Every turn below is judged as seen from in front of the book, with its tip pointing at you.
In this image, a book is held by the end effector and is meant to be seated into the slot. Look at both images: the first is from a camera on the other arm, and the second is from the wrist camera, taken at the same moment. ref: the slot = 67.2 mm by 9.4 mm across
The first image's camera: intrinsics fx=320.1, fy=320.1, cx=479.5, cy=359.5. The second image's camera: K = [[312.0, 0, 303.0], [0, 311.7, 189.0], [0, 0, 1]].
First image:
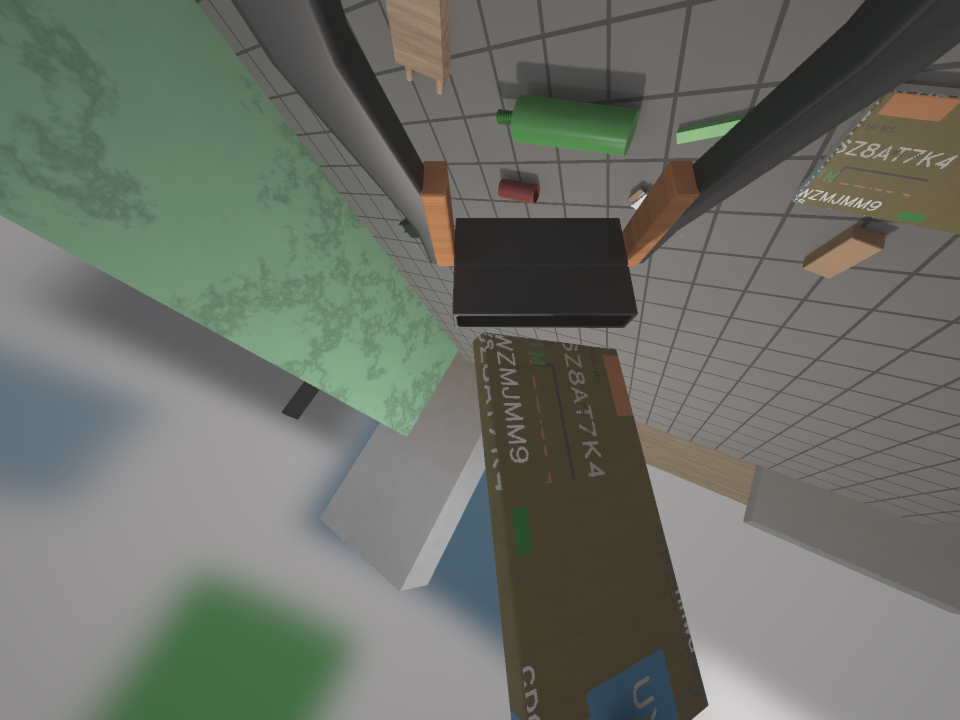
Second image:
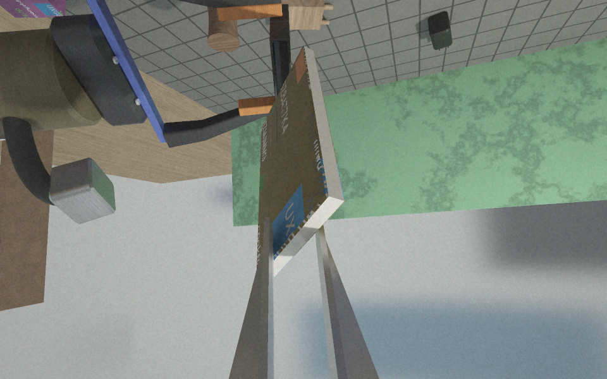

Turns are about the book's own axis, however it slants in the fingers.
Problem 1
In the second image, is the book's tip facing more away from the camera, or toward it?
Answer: Away
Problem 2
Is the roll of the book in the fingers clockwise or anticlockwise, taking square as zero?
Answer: Anticlockwise
